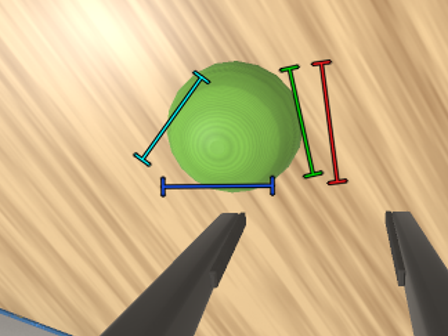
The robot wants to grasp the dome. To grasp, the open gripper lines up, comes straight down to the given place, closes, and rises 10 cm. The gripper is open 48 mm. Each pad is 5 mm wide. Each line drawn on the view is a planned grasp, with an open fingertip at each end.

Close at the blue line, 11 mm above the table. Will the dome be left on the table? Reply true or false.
true
